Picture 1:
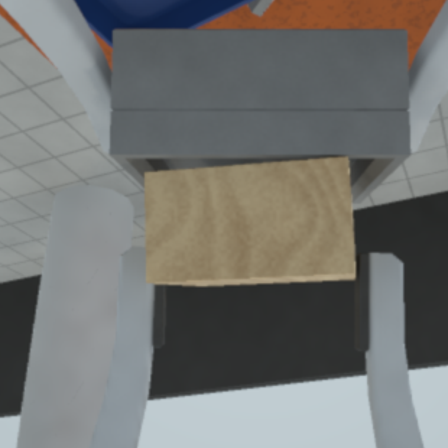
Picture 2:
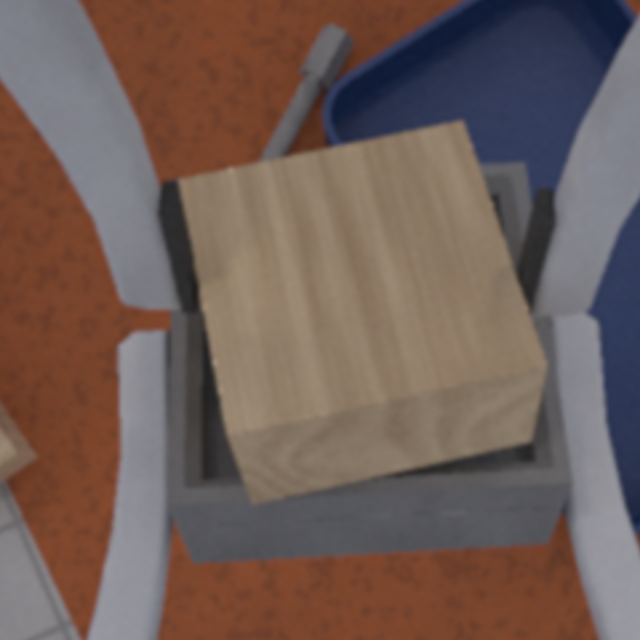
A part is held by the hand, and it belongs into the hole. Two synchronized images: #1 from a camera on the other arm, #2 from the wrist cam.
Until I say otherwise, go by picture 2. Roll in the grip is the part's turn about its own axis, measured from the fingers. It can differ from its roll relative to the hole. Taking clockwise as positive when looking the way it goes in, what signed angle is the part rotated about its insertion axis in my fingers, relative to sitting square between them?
-13°
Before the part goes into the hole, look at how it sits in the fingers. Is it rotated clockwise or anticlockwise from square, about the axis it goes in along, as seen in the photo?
It's rotated anticlockwise from square.
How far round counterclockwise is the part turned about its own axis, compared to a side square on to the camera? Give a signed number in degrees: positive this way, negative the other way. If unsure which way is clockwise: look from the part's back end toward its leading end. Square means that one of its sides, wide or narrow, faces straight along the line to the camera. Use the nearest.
+8
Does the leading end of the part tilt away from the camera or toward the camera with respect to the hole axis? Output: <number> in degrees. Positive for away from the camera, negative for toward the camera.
0
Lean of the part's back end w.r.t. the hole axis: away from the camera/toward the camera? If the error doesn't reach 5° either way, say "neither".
neither
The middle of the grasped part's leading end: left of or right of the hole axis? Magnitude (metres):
0.000 m
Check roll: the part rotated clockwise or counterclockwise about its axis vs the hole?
counterclockwise
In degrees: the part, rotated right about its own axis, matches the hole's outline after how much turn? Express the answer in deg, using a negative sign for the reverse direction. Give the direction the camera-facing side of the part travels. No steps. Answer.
-10
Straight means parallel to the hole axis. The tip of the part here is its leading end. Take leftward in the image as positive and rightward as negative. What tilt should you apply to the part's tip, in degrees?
2°
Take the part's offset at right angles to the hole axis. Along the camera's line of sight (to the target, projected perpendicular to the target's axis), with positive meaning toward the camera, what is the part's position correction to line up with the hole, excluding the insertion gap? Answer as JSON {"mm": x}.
{"mm": -6}
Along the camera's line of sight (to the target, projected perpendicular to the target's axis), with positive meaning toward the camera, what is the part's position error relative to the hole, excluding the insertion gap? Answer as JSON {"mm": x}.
{"mm": 6}
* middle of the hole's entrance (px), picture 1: (260, 184)
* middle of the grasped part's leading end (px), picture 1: (260, 183)
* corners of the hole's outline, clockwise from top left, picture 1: (137, 160), (382, 160), (346, 200), (173, 200)
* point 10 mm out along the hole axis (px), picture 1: (260, 228)
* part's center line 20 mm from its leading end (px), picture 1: (264, 276)
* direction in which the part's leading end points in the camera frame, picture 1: [-0.04, -0.99, 0.11]
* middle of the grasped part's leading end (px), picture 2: (361, 353)
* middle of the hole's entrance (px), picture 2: (359, 320)
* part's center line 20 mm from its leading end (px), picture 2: (353, 270)
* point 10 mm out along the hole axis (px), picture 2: (359, 280)
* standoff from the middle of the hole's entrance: 0.001 m
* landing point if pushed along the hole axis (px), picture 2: (361, 356)
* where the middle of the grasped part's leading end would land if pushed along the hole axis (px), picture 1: (260, 178)
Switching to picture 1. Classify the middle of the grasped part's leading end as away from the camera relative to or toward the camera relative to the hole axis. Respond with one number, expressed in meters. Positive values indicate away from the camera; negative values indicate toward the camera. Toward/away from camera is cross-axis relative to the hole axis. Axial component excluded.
-0.006
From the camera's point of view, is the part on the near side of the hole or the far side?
The near side.
